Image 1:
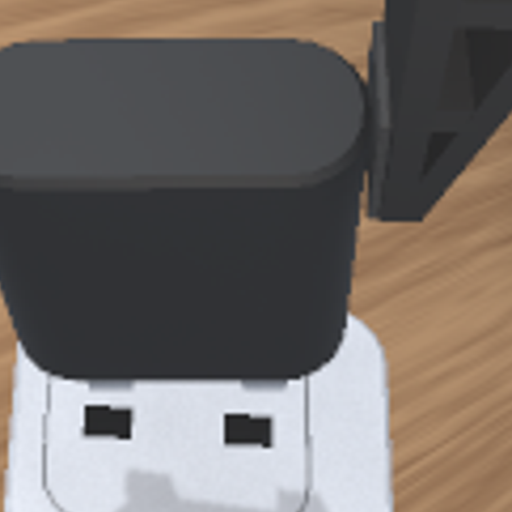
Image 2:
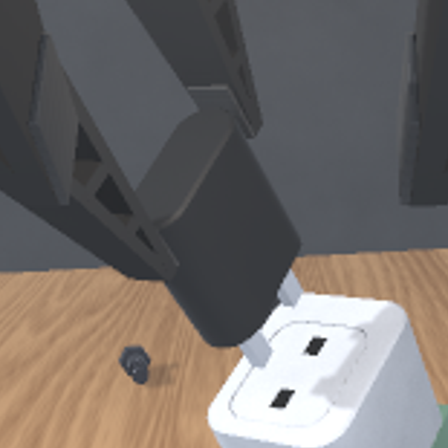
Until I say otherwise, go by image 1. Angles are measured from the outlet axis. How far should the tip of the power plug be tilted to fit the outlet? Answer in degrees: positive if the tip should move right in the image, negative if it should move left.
-8°

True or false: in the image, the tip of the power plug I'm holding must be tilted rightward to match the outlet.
False

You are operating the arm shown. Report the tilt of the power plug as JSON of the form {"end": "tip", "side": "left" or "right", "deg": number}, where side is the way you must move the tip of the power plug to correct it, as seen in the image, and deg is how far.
{"end": "tip", "side": "left", "deg": 8}

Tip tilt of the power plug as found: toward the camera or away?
As found, the tip is tilted 2° away from the camera.

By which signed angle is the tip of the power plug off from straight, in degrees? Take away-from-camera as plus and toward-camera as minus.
+2°

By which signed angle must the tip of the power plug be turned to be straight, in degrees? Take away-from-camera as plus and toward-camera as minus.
-2°
